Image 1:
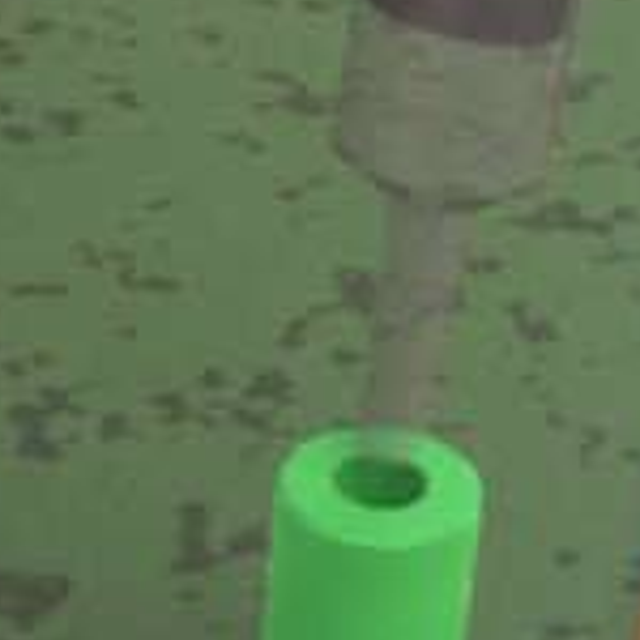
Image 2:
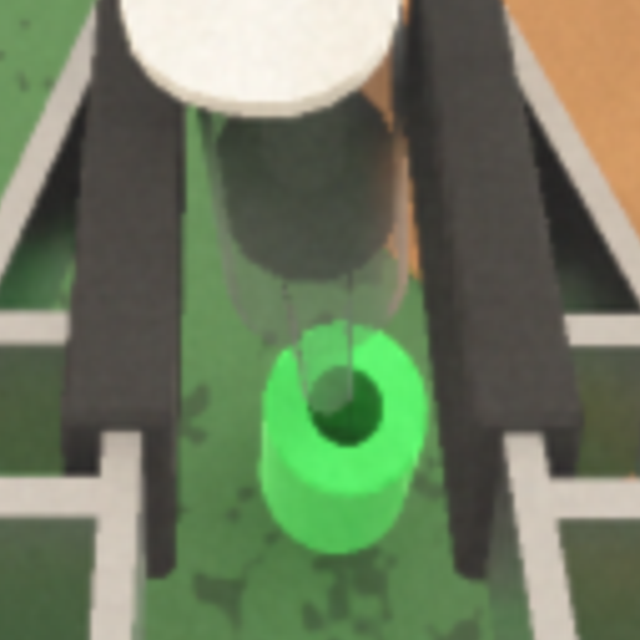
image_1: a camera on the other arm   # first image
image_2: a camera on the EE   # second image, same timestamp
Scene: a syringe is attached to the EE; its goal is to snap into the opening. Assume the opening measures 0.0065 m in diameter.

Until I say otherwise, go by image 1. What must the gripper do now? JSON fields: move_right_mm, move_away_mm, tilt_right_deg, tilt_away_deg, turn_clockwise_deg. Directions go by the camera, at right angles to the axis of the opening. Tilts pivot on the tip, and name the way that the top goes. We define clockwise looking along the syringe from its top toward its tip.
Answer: {"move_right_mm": -0.1, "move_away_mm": -2.0, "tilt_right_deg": -4, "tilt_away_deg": -9, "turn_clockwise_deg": 0}
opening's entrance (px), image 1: (381,481)
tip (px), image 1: (385,450)
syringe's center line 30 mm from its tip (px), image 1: (462,32)
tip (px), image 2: (327,386)
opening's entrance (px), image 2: (346,405)
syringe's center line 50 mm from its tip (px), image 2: (296,53)
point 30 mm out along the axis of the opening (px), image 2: (369,285)
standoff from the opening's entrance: 1.2 mm
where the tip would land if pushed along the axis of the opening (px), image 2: (326,390)
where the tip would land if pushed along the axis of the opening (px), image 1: (384,464)
